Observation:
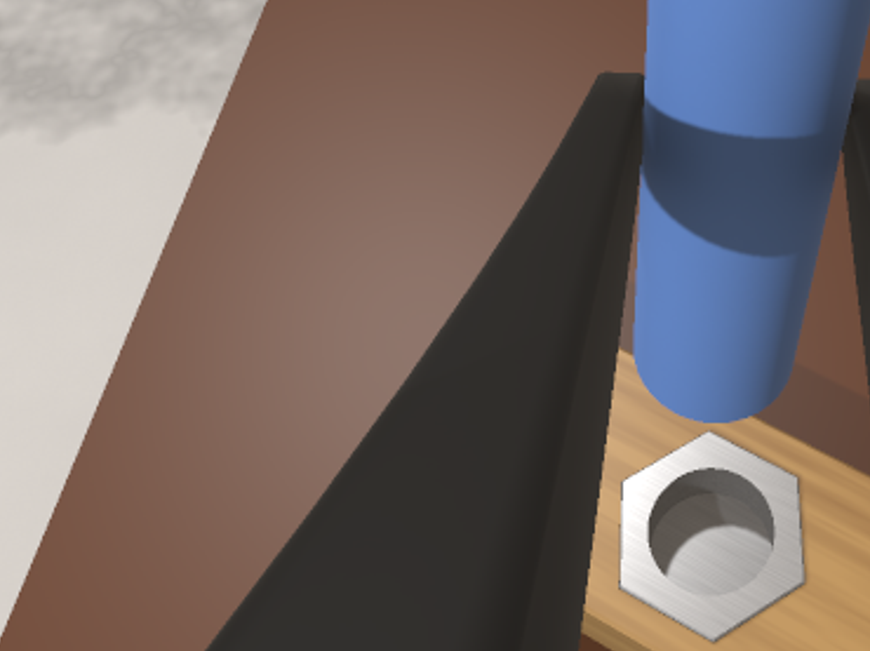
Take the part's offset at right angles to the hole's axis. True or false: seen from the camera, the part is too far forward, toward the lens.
True
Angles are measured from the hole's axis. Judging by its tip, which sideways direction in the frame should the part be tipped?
Right
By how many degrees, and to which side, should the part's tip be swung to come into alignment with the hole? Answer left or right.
3 degrees, right
